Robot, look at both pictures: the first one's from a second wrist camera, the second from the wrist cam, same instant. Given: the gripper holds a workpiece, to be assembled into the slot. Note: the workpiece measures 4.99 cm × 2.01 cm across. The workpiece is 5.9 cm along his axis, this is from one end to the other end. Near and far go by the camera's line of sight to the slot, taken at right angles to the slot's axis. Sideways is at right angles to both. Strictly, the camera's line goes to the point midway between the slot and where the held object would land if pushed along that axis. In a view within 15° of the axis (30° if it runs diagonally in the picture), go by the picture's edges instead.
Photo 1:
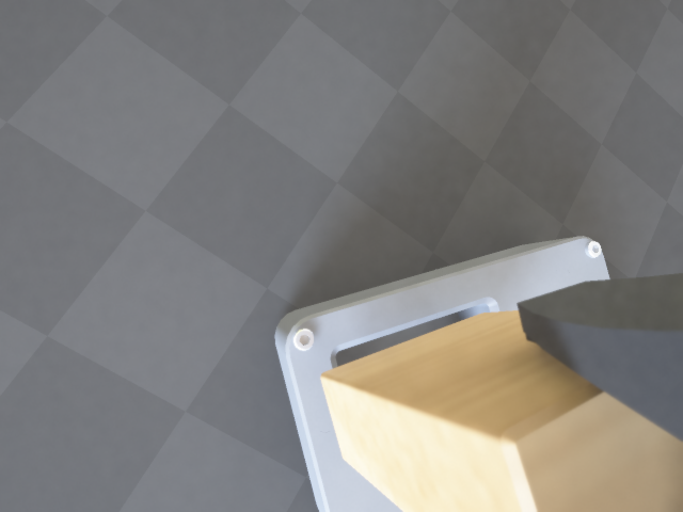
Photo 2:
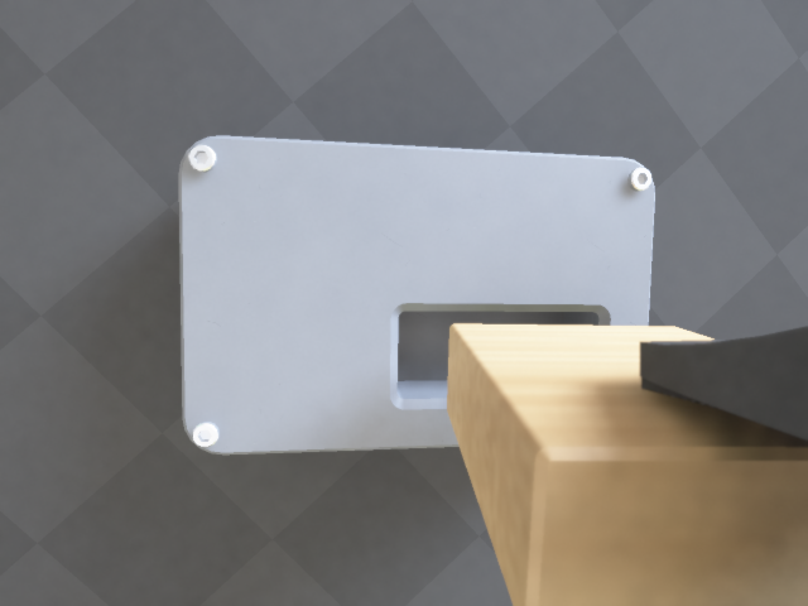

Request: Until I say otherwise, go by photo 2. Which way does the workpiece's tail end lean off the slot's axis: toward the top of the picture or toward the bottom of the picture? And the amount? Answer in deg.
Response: down, 6.6°
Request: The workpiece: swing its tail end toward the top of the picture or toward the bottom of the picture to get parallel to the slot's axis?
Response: up
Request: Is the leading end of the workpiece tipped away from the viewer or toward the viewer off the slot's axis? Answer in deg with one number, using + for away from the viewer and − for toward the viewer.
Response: 3.1
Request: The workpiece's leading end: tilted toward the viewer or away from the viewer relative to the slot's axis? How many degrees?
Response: away, 3.1°
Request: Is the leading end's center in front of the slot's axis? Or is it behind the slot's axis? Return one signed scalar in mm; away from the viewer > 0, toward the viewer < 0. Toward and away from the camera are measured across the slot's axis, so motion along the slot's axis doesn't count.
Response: 8
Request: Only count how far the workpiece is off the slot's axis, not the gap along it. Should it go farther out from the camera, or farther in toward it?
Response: Farther in toward the camera, 8 mm.
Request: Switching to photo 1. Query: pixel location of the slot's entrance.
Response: [428, 362]
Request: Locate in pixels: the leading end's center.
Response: [420, 378]
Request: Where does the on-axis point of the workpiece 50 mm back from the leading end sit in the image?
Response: [619, 419]
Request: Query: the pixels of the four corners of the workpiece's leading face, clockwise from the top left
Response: [322, 375], [481, 315], [502, 380], [345, 455]
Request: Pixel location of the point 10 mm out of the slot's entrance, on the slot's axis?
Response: [446, 369]
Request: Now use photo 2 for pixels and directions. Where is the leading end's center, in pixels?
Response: [560, 369]
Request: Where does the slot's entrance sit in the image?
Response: [503, 356]
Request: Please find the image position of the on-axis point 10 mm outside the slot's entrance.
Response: [519, 364]
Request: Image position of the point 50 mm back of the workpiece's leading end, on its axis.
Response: [728, 499]
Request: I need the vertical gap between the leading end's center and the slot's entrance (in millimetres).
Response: 12 mm
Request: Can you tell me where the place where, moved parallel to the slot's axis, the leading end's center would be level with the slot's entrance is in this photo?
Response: [537, 359]
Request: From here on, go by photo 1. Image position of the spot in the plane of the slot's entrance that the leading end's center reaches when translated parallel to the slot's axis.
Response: [400, 369]
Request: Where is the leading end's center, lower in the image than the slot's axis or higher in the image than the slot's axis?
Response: lower
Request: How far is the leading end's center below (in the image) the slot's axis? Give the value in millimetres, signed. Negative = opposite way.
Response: 5
